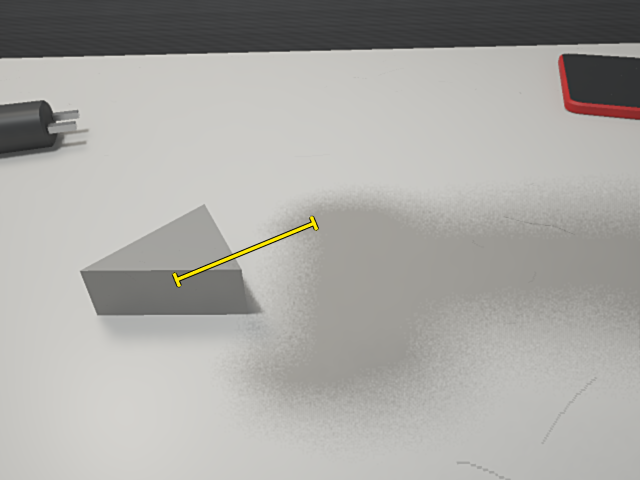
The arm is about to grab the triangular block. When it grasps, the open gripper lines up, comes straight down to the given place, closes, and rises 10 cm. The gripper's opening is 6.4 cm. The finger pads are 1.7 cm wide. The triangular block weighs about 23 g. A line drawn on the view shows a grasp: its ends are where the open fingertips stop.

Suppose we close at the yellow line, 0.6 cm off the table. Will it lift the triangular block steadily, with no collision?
No.
